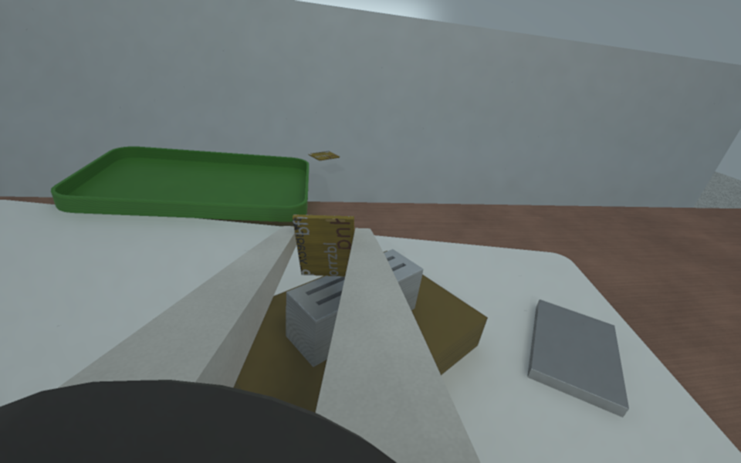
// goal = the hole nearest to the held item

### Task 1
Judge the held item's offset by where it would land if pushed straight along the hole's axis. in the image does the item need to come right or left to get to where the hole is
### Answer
right
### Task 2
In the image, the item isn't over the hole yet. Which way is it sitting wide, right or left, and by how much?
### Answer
Left, 1 mm
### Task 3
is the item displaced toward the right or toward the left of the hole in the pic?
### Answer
toward the left
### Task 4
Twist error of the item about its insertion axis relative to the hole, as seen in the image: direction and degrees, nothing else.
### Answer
clockwise 43.8°
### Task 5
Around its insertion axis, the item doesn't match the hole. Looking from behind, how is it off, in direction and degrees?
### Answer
Clockwise by 43.8°
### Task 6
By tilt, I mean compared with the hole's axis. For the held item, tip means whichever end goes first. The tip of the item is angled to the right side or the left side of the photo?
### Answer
It is angled to the right side.
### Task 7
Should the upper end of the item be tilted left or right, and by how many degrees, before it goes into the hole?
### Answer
Right, 6.7 degrees
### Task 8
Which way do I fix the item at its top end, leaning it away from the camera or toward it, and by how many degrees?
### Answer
Away from the camera, 9.2°
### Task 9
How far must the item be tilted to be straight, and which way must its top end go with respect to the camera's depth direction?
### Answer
9.2 degrees, top end away from the camera
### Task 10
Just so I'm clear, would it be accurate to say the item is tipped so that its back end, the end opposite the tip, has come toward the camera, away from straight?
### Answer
Yes
